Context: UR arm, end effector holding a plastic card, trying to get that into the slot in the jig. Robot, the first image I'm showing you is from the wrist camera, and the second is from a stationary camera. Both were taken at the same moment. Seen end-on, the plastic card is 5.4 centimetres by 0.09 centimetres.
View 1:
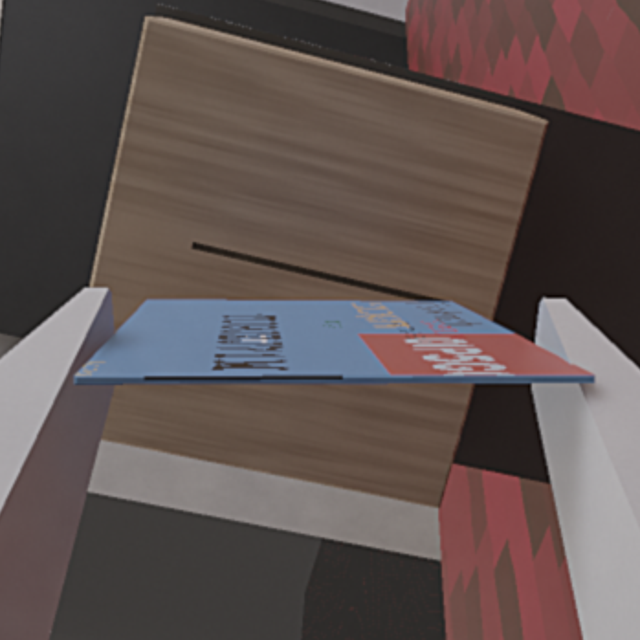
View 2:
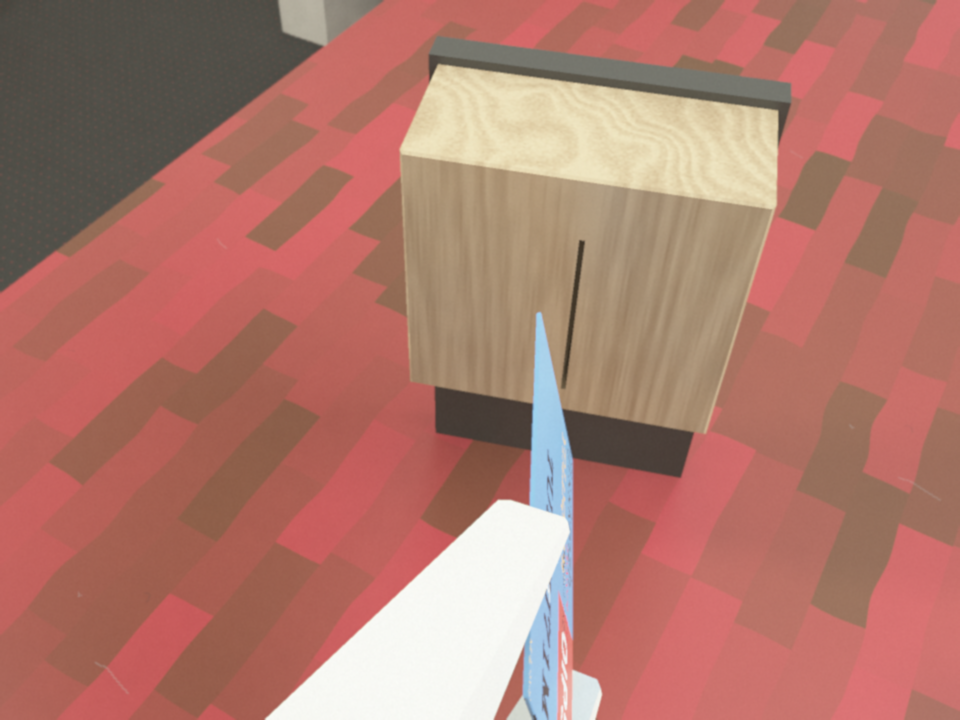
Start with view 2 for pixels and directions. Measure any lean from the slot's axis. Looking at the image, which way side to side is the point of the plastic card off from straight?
Left
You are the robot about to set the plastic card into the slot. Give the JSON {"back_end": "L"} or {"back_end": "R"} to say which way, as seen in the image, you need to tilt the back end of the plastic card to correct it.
{"back_end": "L"}
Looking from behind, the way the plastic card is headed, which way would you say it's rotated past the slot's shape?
Counterclockwise.
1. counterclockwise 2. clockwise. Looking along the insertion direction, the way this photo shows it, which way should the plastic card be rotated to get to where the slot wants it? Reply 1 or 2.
2
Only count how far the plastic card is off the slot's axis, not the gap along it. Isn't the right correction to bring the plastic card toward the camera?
No
